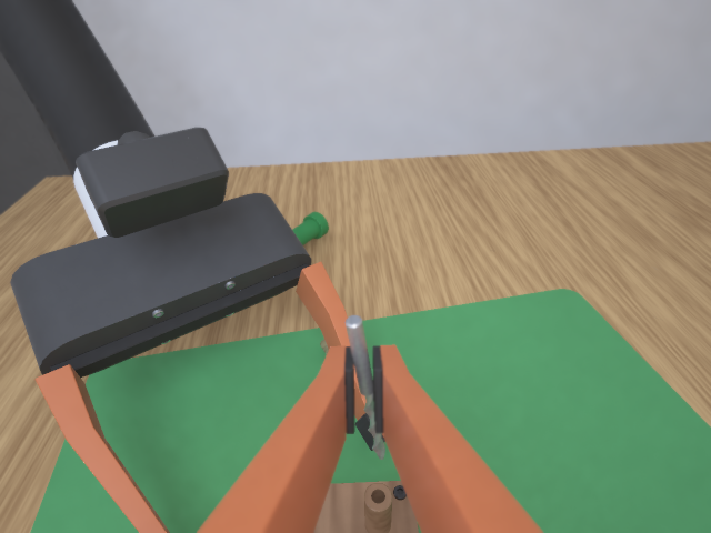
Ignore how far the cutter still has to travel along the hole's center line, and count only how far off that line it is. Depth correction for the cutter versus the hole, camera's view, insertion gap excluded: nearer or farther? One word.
nearer

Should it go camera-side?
Yes.

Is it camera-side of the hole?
No.

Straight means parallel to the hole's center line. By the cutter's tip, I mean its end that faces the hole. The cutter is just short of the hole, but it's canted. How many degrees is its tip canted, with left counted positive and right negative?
-6°

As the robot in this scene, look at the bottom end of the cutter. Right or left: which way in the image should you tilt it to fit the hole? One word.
left

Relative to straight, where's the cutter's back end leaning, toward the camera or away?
It's leaning toward the camera.

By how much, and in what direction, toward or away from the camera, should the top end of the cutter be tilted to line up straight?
2° away from the camera
